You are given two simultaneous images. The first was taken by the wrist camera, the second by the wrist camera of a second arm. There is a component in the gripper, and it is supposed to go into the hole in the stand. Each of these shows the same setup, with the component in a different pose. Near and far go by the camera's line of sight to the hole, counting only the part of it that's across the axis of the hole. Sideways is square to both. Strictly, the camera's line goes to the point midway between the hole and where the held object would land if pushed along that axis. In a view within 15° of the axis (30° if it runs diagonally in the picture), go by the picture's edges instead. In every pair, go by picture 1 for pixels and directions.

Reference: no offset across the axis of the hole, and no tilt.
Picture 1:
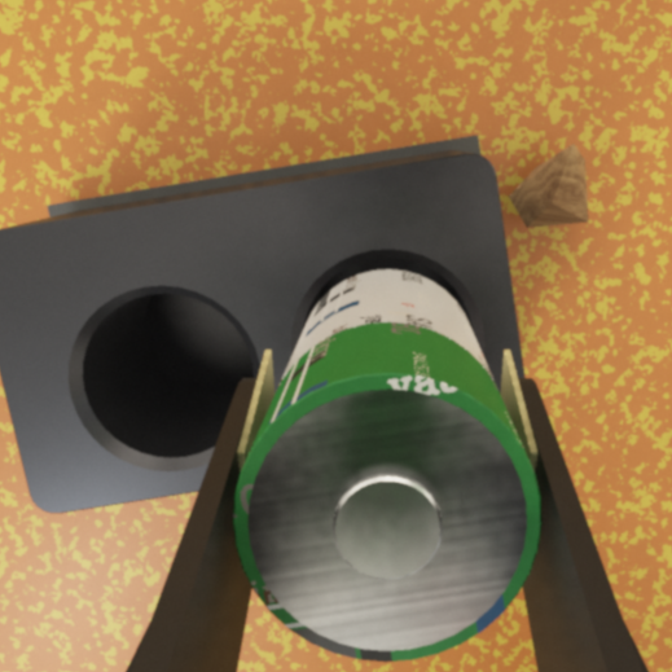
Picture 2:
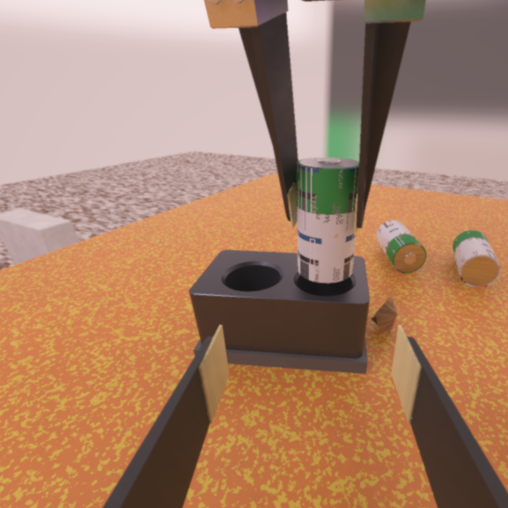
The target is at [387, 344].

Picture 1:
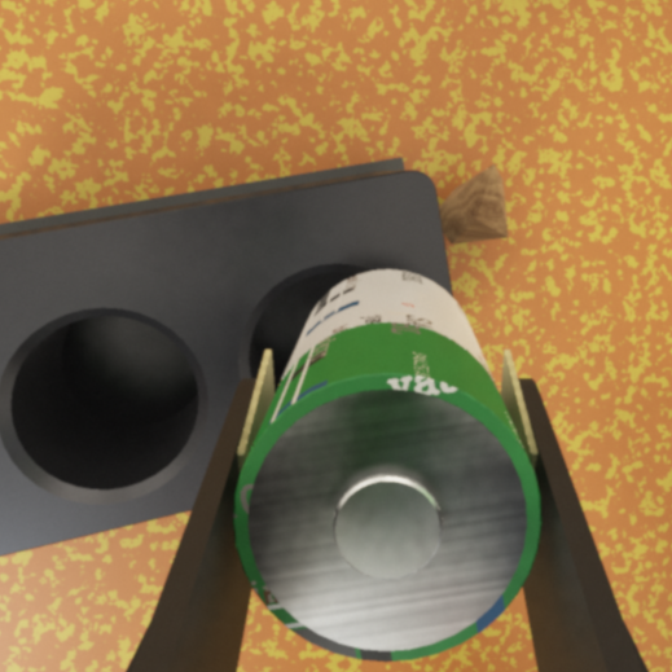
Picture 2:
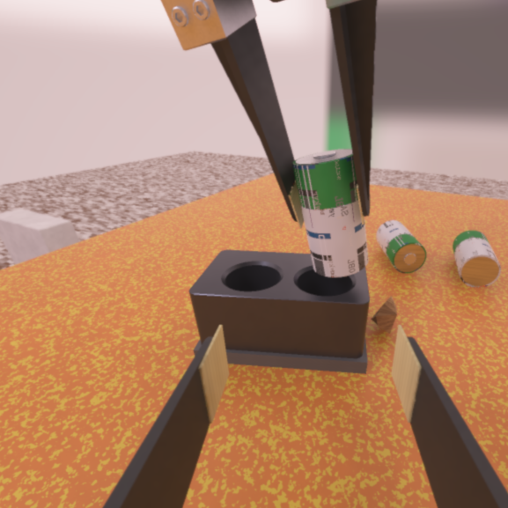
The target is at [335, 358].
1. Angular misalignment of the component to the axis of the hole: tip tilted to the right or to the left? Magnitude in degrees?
right, 10°
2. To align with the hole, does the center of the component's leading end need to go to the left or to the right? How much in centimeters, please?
left, 0.9 cm
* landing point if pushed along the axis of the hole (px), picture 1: [378, 342]

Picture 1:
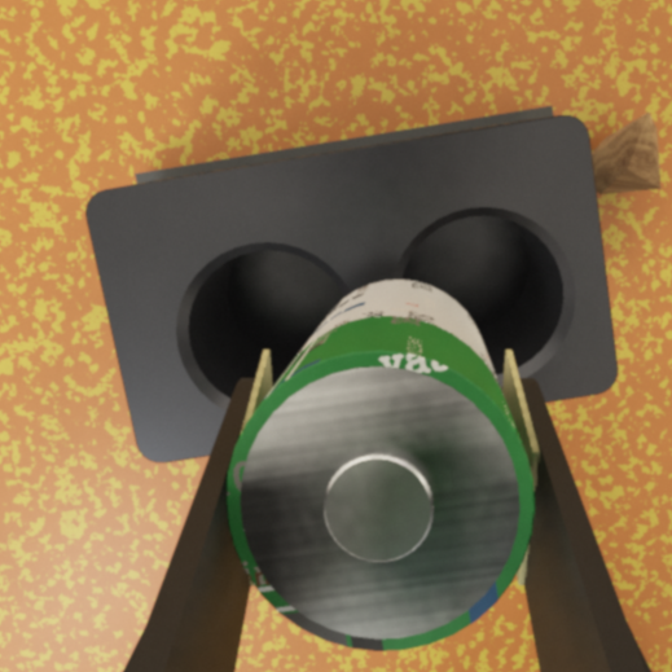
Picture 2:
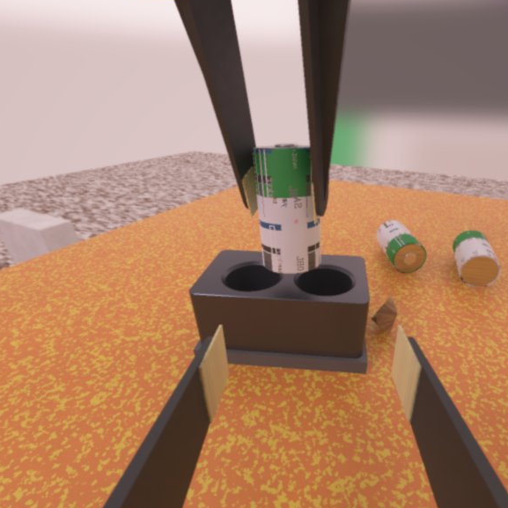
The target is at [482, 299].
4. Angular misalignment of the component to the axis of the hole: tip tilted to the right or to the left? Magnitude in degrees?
right, 3°
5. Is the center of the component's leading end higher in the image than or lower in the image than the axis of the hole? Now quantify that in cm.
lower, 1.0 cm
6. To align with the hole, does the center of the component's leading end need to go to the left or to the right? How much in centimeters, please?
right, 1.8 cm
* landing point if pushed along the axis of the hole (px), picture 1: [397, 344]

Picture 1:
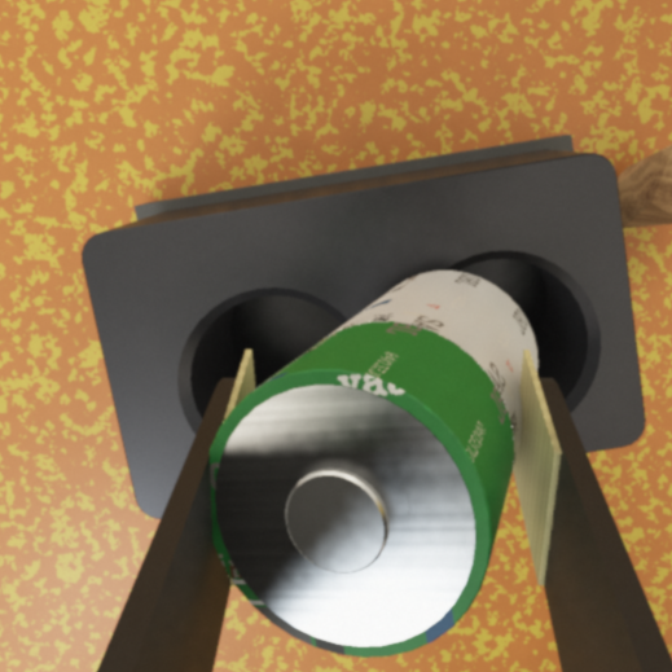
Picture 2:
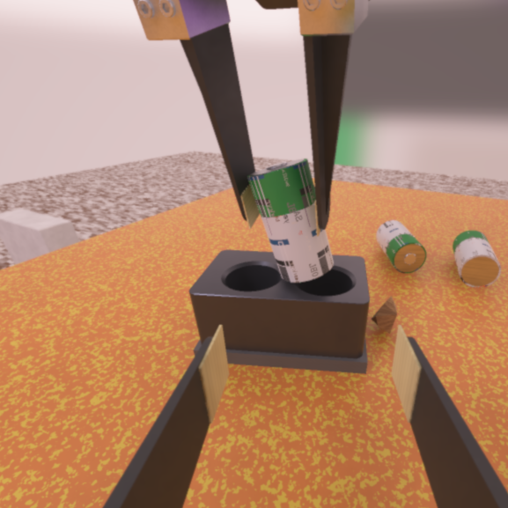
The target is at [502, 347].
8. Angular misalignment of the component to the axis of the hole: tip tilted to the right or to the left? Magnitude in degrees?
right, 15°
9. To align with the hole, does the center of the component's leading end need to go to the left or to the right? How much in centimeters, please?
right, 1.0 cm
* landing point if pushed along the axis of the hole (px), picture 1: [446, 348]

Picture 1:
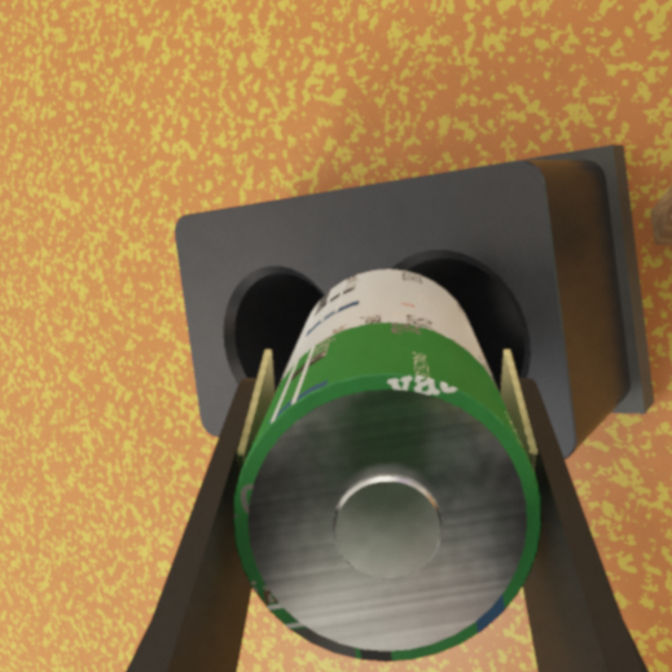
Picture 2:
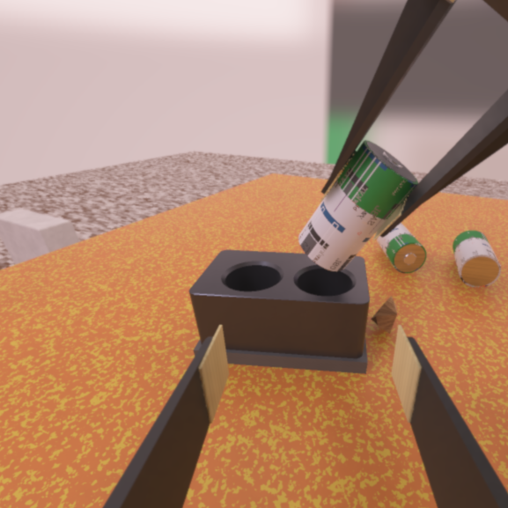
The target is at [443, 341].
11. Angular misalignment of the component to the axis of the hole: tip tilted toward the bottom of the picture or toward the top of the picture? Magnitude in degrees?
up, 16°
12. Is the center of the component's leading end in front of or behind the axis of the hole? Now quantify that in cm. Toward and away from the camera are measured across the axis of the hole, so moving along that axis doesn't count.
behind, 0.1 cm
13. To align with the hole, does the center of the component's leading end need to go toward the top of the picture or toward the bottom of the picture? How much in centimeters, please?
down, 0.2 cm
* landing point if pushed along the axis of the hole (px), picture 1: [434, 335]

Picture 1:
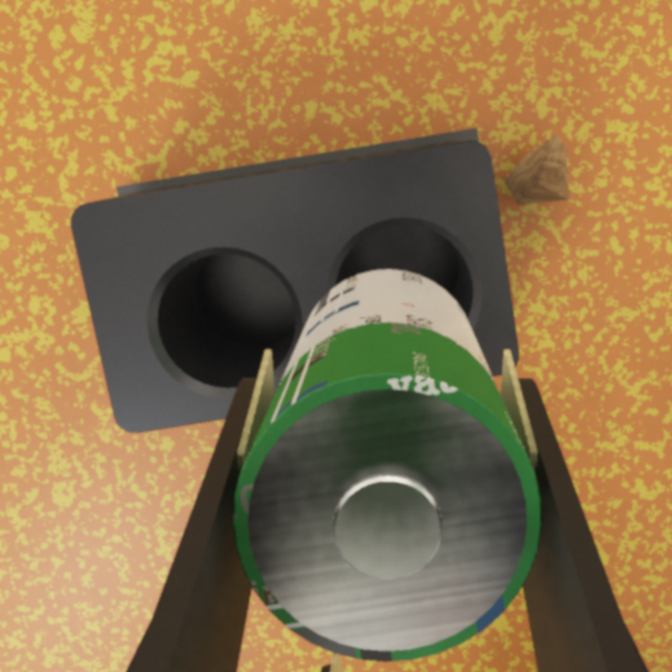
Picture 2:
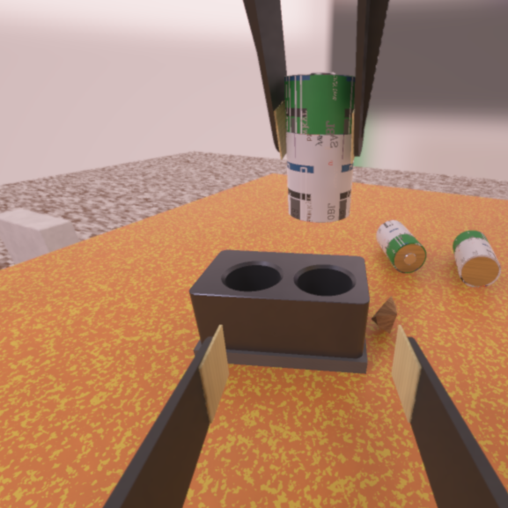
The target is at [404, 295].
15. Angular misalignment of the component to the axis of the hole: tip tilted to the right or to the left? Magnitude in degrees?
0°
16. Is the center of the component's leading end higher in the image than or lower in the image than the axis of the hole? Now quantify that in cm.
lower, 0.2 cm
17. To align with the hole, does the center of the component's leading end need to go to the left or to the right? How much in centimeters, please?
right, 0.4 cm
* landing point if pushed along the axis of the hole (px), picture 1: [387, 304]
